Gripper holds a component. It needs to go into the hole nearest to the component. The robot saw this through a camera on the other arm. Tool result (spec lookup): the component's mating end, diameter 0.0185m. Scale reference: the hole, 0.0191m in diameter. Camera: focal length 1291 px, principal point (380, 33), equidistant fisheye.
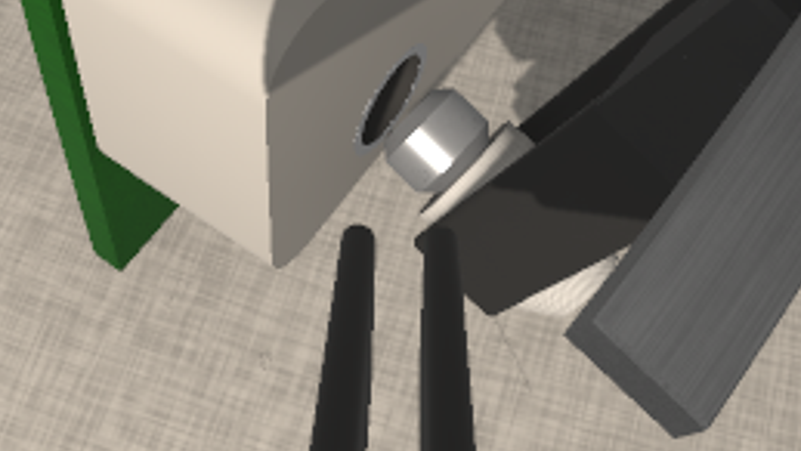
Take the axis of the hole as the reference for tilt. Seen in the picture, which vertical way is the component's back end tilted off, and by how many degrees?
Down, 13°
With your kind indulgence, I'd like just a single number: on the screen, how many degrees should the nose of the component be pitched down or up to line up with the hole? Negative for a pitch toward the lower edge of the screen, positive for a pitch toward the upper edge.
-13°
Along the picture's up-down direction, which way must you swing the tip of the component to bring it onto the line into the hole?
Downward
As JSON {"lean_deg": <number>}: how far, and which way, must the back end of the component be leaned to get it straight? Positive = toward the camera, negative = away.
{"lean_deg": 14}
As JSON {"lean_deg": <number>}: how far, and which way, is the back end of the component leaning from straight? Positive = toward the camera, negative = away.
{"lean_deg": -14}
